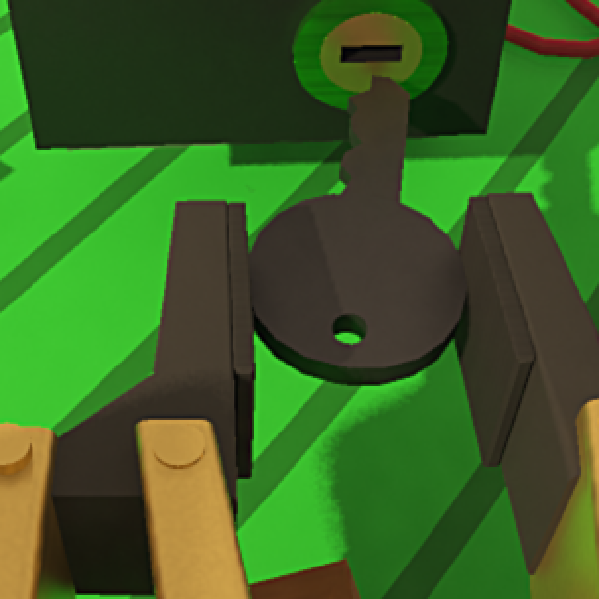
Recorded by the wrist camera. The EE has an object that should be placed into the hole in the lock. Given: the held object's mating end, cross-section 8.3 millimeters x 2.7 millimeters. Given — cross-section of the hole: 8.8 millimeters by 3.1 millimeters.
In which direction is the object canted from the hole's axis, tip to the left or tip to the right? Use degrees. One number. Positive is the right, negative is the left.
+12
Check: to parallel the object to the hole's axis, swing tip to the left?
yes
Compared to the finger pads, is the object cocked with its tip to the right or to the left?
right
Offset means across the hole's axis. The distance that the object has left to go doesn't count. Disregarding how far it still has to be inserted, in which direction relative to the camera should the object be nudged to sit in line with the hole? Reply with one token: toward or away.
toward
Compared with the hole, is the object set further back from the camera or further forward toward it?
Further back
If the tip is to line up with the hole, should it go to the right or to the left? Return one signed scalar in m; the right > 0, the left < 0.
-0.0004
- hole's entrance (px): (371, 53)
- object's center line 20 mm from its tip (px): (368, 185)
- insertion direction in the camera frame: [0.00, -0.71, 0.71]
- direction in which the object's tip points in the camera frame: [0.21, -0.70, 0.69]
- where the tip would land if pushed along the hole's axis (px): (378, 74)
